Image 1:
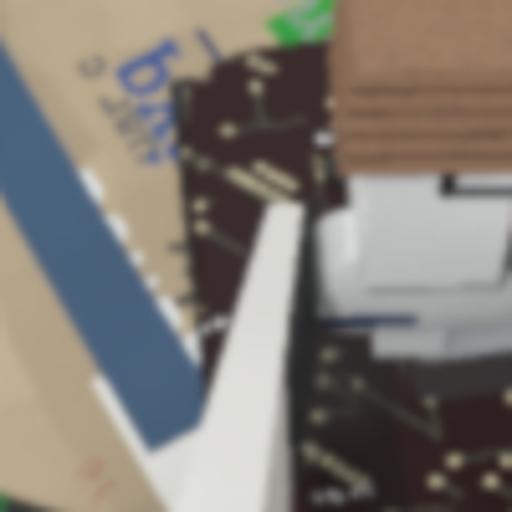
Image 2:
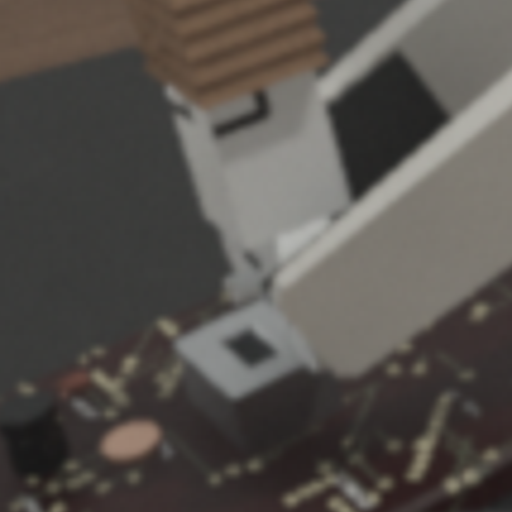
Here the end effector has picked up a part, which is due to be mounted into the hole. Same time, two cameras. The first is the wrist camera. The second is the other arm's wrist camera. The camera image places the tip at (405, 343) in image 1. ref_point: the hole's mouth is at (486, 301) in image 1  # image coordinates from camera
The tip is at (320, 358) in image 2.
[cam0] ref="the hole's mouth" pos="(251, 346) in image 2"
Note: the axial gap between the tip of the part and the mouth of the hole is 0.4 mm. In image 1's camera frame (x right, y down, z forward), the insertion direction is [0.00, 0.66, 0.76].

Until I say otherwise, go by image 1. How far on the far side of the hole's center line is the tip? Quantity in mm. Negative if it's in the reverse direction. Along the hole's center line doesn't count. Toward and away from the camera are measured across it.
-6
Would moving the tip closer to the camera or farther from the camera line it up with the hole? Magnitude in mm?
farther, 6 mm
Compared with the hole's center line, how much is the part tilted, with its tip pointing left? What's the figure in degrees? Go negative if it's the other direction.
5
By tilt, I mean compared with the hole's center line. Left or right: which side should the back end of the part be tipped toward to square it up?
Left
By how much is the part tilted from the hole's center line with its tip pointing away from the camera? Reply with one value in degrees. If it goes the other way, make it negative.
-1
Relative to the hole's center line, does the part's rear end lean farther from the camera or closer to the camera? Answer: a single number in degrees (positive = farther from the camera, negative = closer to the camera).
1
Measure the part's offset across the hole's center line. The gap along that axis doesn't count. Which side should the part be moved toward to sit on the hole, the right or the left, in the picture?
right
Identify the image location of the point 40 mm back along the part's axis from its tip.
(448, 61)
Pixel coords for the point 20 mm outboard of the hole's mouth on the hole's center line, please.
(493, 173)
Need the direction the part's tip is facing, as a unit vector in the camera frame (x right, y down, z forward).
[-0.08, 0.66, 0.75]
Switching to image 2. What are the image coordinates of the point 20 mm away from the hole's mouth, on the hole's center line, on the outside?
(207, 187)
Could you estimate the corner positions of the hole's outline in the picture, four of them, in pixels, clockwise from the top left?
(222, 341), (252, 326), (281, 351), (251, 366)
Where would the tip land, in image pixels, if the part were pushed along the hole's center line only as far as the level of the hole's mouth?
(321, 361)
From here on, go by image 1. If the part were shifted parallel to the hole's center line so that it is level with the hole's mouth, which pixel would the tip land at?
(405, 346)
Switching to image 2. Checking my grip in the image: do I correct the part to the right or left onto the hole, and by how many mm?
Left, 7 mm
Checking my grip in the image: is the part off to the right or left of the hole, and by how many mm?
Right, 7 mm
